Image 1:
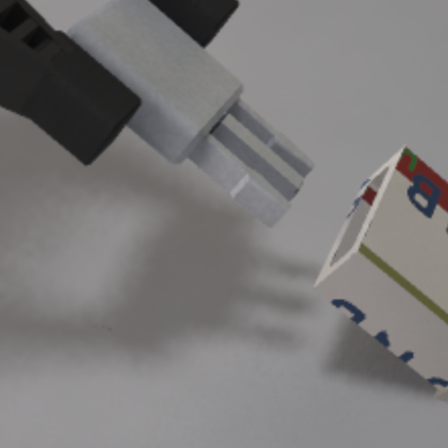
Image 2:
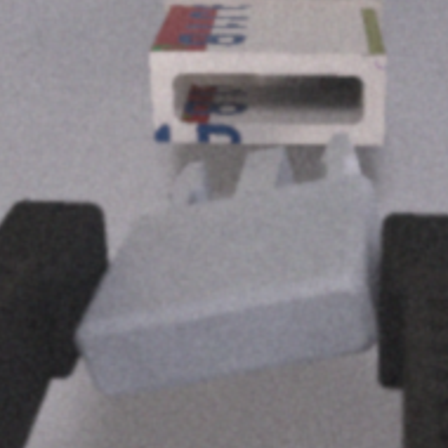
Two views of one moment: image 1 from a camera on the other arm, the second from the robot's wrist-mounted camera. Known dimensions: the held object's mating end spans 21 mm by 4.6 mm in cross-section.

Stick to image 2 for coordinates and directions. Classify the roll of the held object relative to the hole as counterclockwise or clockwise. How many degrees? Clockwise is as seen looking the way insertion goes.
14 degrees counterclockwise

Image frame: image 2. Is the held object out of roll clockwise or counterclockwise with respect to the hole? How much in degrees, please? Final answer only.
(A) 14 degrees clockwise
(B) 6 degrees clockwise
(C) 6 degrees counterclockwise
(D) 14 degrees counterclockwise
D

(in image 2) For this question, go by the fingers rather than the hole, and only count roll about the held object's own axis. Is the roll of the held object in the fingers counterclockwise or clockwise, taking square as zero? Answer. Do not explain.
Counterclockwise

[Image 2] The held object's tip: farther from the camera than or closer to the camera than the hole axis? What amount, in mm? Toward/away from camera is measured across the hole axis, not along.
5 mm farther

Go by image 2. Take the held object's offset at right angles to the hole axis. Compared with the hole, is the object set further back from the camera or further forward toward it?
Further back

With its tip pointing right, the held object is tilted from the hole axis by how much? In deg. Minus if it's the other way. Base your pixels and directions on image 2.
4

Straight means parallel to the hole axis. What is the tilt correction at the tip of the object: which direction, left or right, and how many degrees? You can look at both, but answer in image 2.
Left, 4°

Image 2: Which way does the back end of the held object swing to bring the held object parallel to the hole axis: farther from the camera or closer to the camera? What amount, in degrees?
2 degrees closer
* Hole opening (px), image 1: (360, 214)
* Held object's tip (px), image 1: (294, 195)
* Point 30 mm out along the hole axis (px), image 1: (206, 86)
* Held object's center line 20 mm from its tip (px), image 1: (193, 108)
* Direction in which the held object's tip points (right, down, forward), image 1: [0.75, 0.64, 0.14]
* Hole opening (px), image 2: (269, 99)
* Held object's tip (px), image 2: (271, 166)
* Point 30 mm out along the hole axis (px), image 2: (260, 191)
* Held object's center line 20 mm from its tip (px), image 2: (251, 241)
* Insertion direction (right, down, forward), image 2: [-0.07, -0.46, 0.89]
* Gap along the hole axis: 9 mm
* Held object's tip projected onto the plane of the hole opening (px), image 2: (273, 139)
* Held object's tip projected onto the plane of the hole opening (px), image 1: (340, 233)
